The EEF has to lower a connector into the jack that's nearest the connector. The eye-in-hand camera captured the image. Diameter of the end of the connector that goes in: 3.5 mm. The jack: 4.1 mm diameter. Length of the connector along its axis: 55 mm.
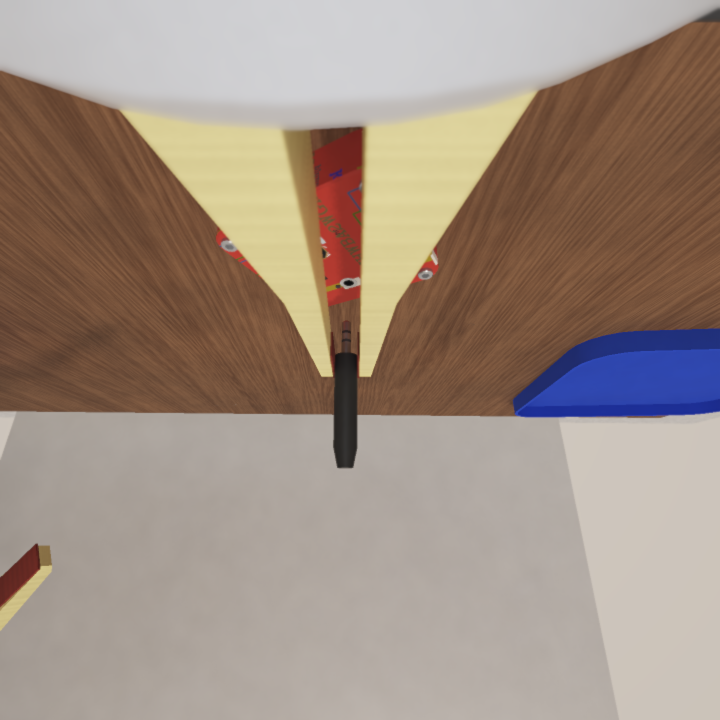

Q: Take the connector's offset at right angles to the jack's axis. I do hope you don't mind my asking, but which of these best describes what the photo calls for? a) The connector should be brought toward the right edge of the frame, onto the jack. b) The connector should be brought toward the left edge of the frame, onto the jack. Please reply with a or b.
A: a

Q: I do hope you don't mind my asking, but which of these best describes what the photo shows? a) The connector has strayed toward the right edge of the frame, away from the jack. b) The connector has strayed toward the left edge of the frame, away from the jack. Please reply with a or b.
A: b

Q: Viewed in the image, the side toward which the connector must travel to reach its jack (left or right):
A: Right

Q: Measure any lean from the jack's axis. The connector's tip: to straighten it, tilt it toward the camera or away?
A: Away, by 3.3°.

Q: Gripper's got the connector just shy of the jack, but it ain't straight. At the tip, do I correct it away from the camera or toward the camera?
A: Away

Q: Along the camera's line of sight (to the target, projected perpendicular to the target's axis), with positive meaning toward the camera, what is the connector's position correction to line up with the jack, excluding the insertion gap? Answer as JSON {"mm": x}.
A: {"mm": 4.0}

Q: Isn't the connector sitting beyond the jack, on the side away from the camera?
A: Yes
